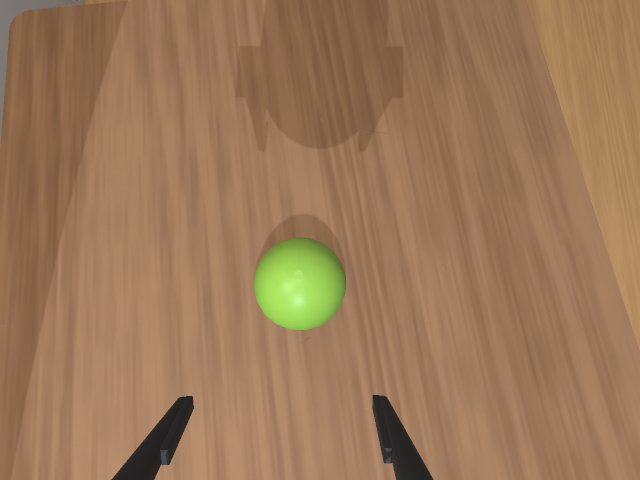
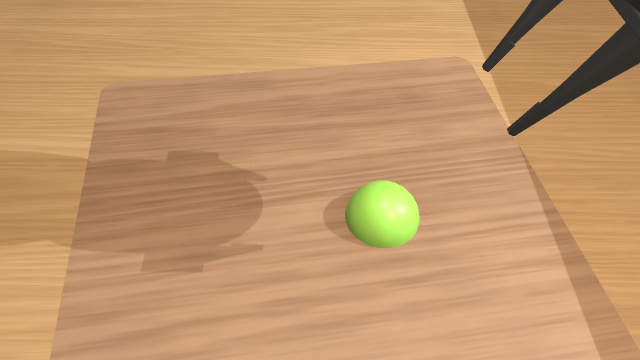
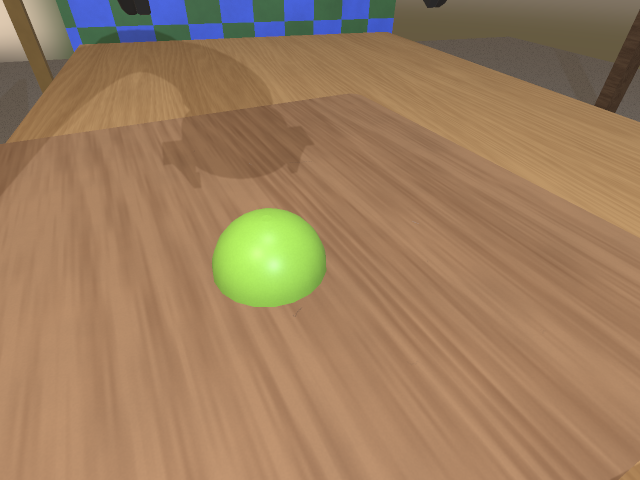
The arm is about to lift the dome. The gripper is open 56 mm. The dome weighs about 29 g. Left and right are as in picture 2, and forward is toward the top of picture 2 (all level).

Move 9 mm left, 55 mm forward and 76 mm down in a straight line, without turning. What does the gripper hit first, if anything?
Nothing
